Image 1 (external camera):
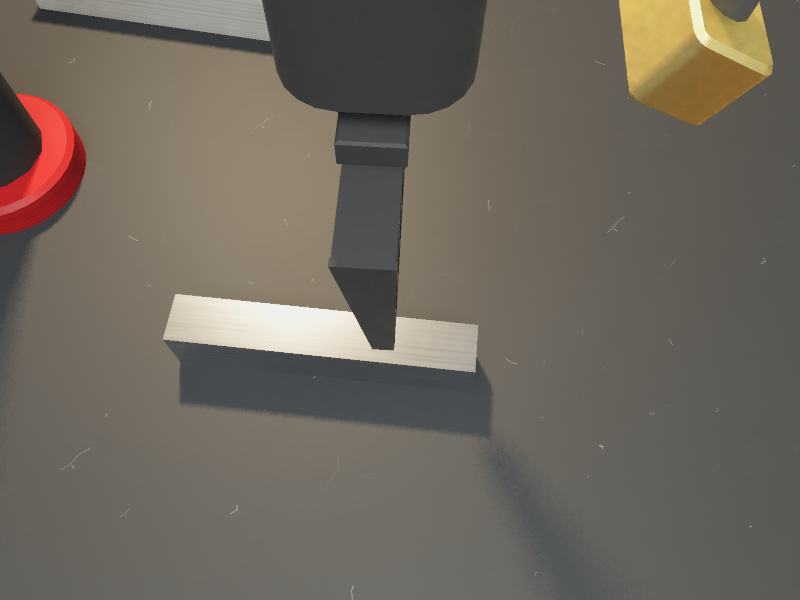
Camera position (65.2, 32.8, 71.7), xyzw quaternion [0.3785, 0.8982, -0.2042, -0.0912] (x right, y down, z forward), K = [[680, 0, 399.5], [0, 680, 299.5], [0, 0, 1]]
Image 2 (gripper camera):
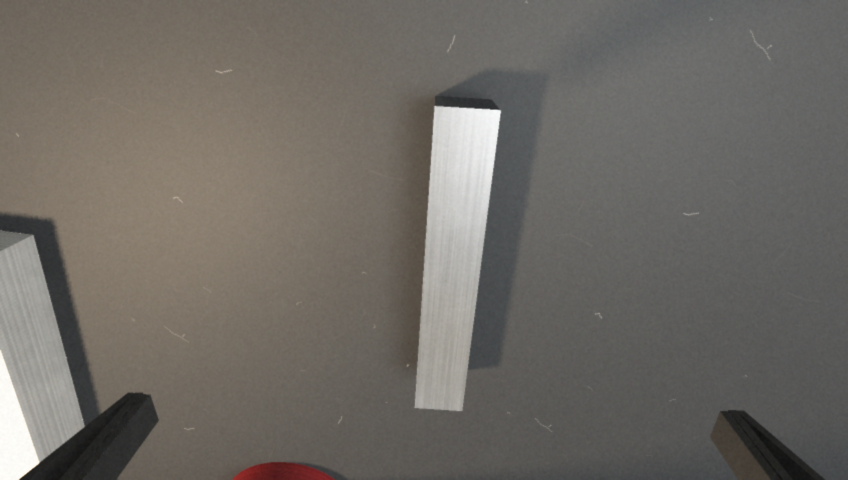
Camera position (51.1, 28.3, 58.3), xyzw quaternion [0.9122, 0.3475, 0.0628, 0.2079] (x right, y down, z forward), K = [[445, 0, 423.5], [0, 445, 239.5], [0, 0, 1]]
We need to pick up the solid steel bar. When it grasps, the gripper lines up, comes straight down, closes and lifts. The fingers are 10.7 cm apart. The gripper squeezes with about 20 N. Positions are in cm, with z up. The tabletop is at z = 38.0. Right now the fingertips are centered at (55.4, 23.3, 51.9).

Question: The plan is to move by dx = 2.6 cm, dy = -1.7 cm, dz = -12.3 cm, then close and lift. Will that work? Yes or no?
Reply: Yes
